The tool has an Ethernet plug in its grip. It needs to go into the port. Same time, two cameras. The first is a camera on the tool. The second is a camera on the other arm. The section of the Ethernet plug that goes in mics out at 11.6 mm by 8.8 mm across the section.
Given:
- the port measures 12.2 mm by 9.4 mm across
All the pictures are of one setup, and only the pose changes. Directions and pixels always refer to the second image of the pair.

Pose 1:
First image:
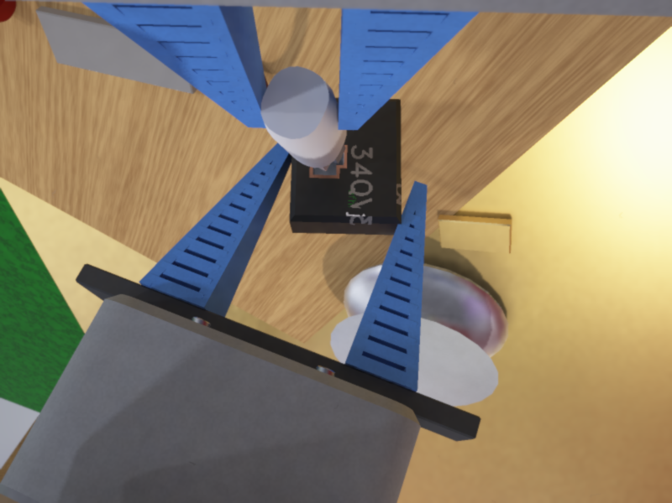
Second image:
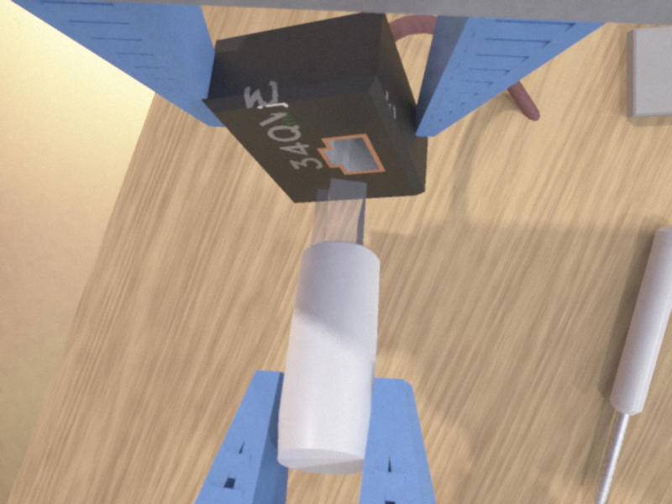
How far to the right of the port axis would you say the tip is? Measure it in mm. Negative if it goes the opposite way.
-0.9
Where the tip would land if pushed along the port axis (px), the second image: (350, 150)

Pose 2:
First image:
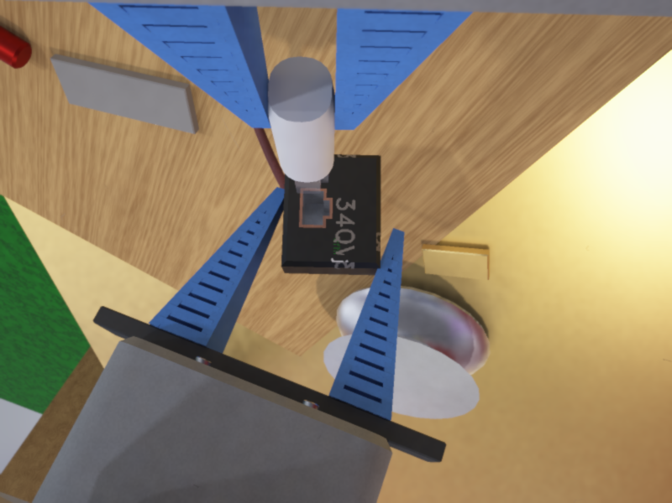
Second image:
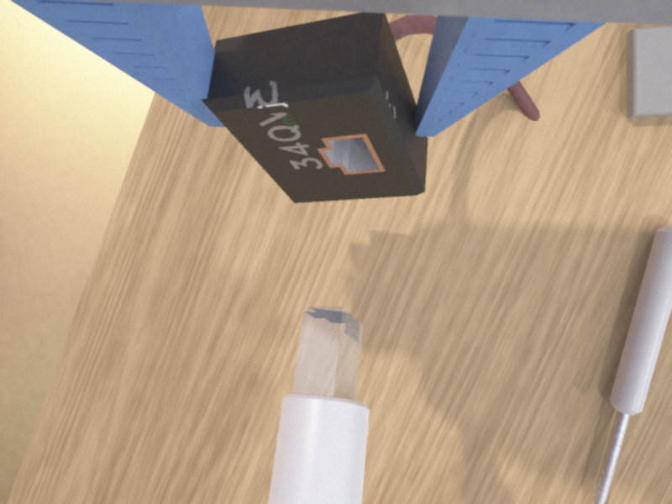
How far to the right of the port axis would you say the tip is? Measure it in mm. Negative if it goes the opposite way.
0.0
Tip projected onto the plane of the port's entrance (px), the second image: (354, 155)

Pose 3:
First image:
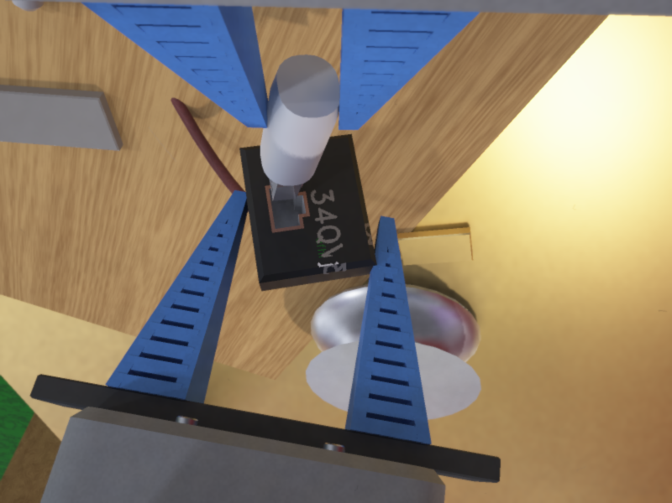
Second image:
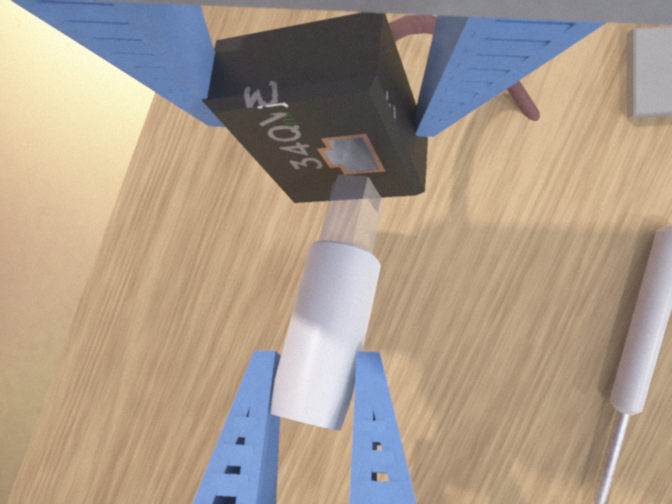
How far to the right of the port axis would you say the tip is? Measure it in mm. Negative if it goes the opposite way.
2.2
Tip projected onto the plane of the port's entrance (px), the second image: (363, 171)

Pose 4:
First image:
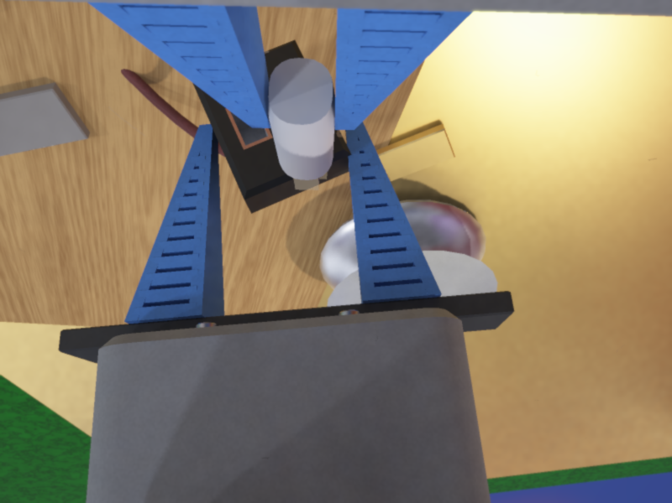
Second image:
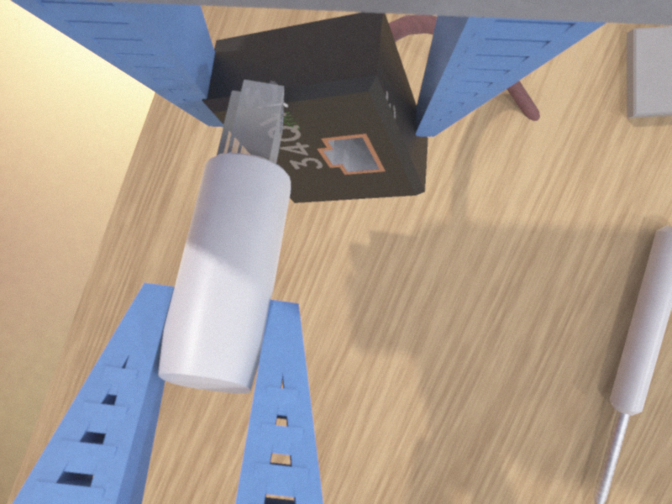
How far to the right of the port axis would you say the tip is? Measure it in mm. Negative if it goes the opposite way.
-18.0
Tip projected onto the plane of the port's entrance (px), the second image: (266, 97)

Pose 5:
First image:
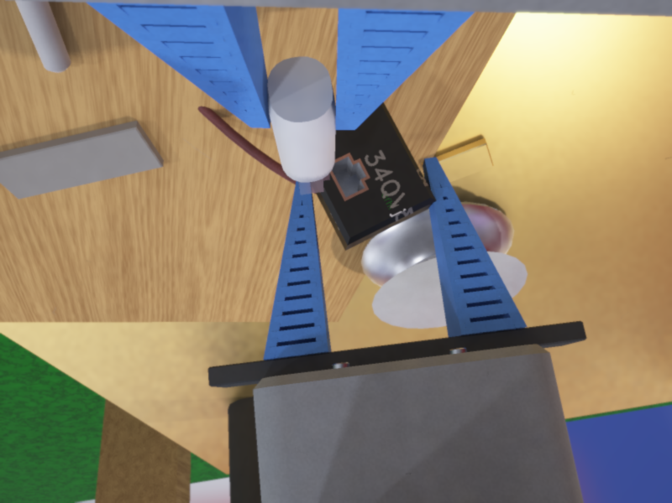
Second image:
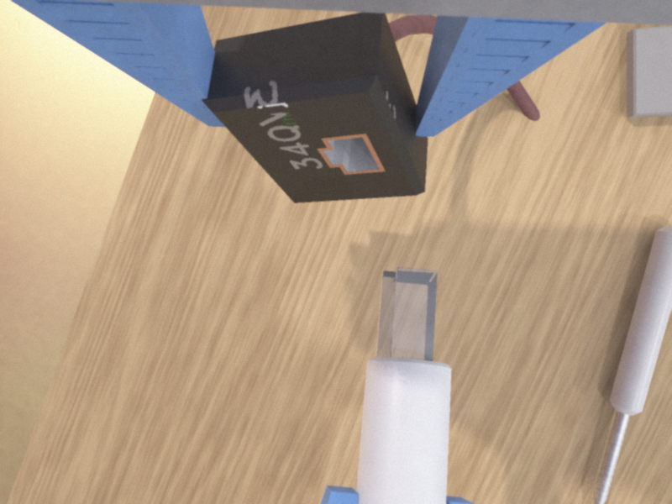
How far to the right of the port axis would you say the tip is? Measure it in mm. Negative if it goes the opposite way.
13.1
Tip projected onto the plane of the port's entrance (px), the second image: (421, 148)

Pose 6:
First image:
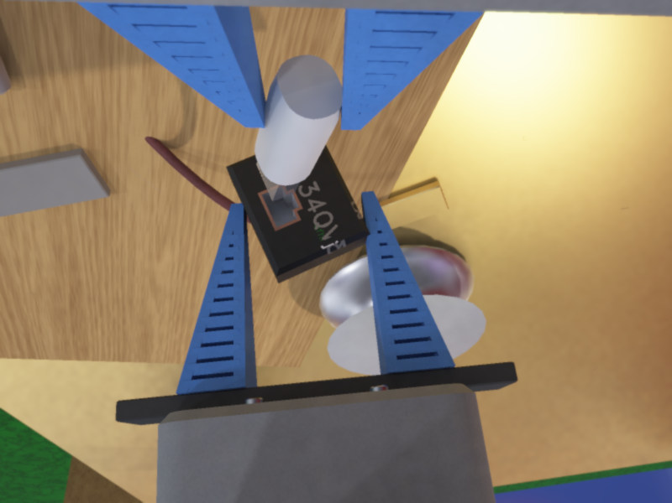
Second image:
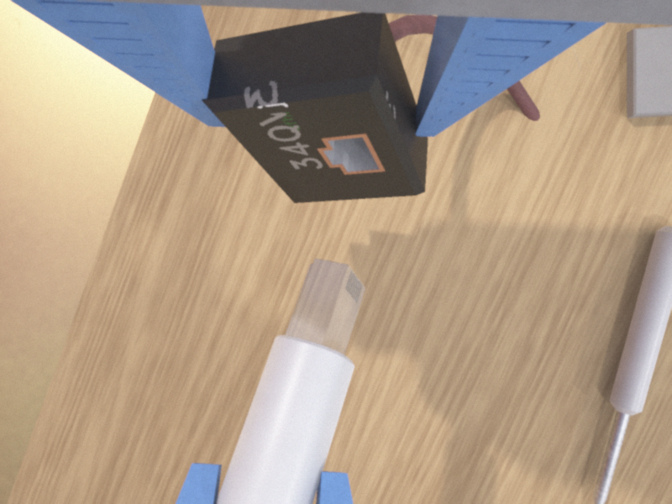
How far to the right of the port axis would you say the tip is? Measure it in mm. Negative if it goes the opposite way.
0.0
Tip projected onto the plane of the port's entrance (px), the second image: (354, 155)
